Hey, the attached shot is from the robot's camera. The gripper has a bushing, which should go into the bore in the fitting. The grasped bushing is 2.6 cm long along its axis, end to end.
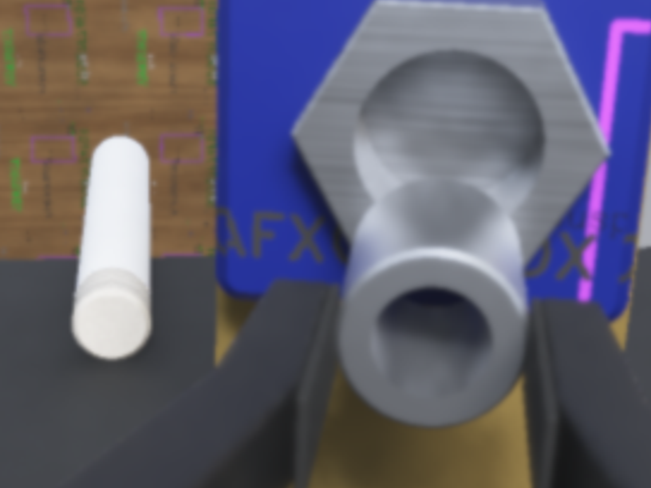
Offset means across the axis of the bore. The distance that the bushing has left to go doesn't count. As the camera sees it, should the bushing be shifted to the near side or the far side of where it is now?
the near side
